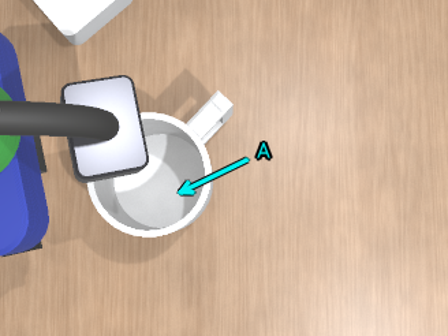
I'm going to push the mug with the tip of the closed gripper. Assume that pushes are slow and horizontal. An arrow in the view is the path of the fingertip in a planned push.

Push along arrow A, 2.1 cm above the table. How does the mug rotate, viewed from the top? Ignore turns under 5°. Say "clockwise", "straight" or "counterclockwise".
clockwise
